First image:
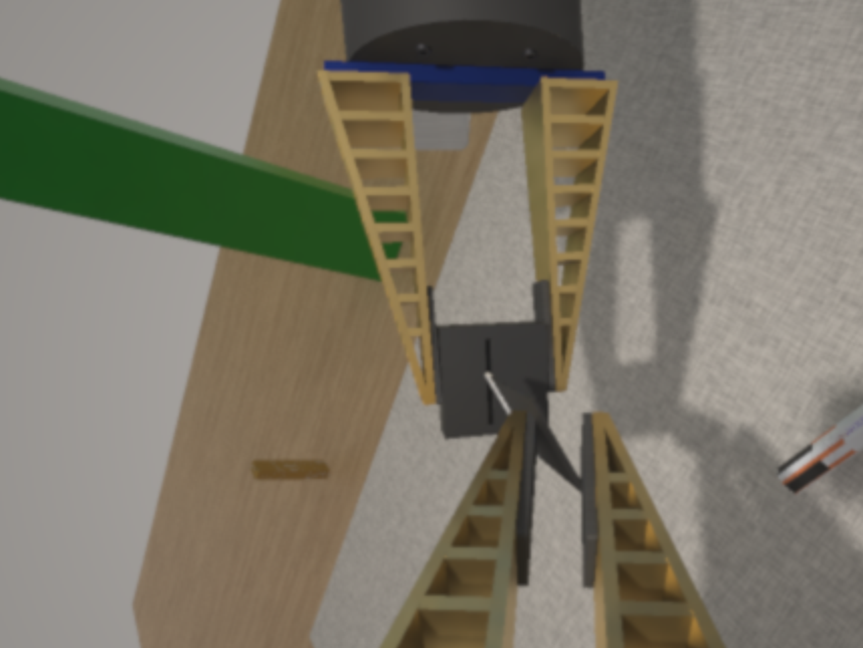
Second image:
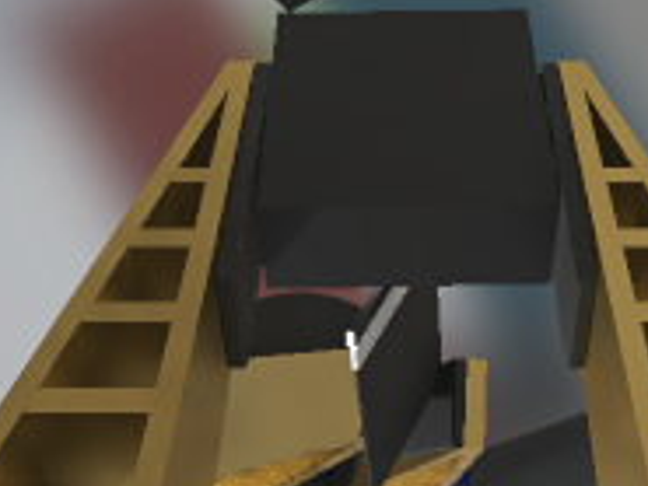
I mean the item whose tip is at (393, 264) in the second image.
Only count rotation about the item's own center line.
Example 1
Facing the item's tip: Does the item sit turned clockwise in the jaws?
Yes
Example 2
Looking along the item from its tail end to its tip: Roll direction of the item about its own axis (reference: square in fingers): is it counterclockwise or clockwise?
Counterclockwise
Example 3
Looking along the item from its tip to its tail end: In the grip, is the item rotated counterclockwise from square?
No
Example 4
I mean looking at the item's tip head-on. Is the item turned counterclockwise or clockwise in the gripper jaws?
Clockwise
